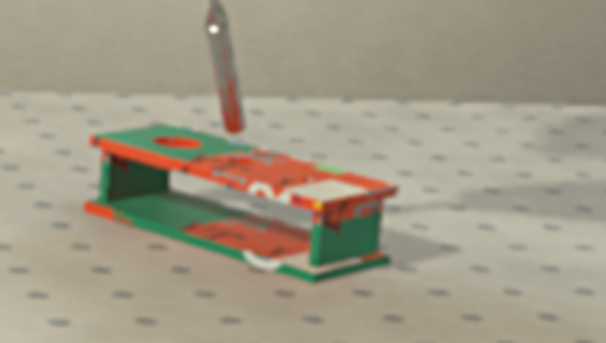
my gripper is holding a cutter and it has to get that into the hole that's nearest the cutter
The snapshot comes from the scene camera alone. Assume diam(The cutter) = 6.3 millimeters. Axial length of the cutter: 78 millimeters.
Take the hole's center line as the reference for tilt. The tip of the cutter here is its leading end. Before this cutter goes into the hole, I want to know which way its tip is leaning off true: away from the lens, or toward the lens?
Away from the lens
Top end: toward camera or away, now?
toward
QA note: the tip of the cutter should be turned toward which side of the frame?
Left
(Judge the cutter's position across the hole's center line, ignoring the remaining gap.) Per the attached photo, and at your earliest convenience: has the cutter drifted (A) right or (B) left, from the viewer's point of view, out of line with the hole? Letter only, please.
B
